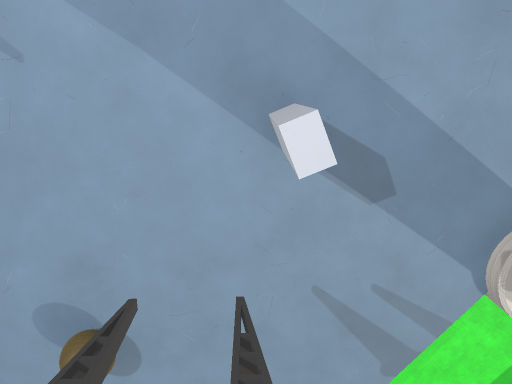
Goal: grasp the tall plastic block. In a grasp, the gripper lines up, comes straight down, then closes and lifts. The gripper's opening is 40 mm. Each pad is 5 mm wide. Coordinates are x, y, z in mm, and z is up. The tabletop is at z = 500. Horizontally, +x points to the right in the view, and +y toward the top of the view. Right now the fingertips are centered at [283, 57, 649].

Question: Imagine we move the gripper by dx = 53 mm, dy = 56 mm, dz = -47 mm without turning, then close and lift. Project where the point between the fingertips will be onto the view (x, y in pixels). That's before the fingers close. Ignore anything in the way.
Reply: [306, 148]

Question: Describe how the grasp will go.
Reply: The fingers miss it, and close on air.

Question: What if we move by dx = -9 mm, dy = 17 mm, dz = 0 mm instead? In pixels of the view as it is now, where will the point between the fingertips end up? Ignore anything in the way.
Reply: [161, 264]

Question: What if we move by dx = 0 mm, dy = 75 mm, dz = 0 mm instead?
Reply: [177, 114]

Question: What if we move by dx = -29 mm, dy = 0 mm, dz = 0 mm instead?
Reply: [113, 303]

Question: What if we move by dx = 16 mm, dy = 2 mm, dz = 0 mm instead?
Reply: [226, 298]
